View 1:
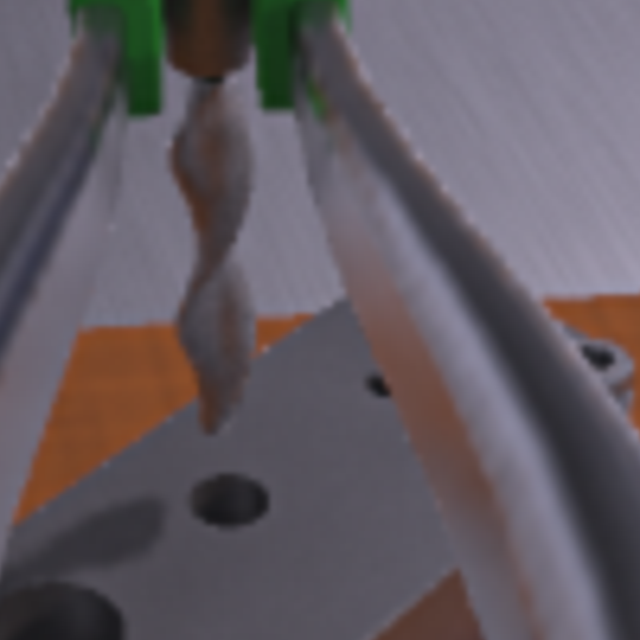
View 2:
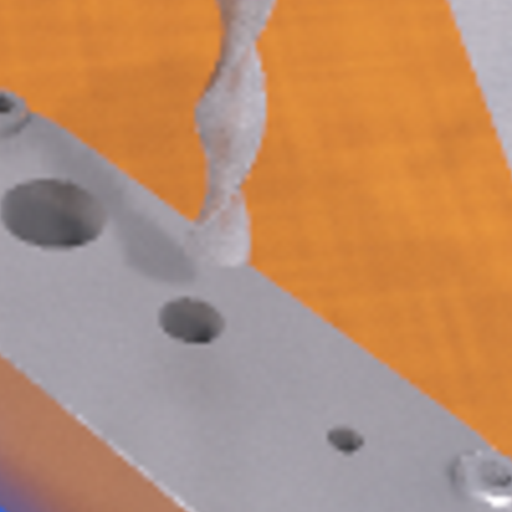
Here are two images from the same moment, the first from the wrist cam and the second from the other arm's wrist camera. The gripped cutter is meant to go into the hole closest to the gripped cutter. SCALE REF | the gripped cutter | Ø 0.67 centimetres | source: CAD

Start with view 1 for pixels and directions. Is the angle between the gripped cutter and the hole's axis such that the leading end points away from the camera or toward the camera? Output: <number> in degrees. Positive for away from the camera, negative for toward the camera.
+5.1
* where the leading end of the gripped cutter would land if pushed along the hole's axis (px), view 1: (219, 492)
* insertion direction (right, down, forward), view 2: [-0.08, 0.71, 0.70]
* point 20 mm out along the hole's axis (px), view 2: (223, 168)
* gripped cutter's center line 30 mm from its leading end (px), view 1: (210, 113)
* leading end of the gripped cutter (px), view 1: (217, 410)
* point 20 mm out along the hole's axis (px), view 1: (223, 302)
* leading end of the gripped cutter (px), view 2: (215, 255)
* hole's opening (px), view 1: (228, 500)
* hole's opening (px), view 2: (191, 320)
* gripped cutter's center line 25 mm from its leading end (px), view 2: (236, 46)
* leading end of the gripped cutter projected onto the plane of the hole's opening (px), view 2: (202, 317)
